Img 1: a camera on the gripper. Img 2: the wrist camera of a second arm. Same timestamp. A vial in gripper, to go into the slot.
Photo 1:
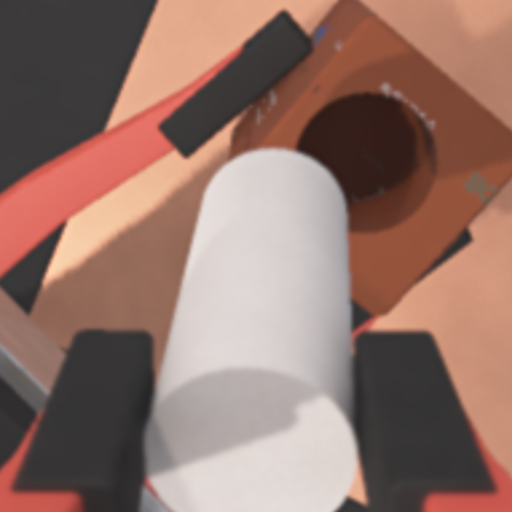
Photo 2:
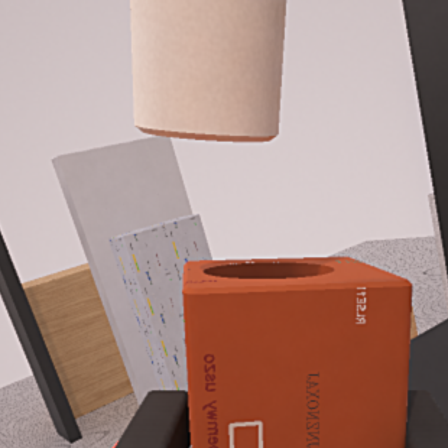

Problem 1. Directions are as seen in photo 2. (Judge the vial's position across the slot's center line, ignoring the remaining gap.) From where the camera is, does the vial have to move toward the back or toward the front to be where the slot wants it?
back
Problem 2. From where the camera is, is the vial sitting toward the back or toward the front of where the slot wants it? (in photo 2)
front
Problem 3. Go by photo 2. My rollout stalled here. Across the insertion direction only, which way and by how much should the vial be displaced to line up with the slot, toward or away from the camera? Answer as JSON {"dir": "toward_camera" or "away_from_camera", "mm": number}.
{"dir": "away_from_camera", "mm": 14.0}
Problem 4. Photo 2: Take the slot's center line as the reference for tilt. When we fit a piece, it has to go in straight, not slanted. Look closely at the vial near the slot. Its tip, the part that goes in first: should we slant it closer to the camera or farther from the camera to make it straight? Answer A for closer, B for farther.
A
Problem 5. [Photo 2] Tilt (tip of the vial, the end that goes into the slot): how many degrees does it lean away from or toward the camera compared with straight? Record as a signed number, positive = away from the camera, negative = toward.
9°
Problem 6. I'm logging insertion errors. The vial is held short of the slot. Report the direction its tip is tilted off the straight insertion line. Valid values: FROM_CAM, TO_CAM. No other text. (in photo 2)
FROM_CAM
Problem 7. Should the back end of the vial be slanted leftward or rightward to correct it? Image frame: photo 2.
It should be slanted leftward.
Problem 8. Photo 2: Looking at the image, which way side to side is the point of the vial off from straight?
Left
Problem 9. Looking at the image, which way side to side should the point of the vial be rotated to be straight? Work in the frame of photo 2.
Right
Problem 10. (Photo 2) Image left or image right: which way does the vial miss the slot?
Image left
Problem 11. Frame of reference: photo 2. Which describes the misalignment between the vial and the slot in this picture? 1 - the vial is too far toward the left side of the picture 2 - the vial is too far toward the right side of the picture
1
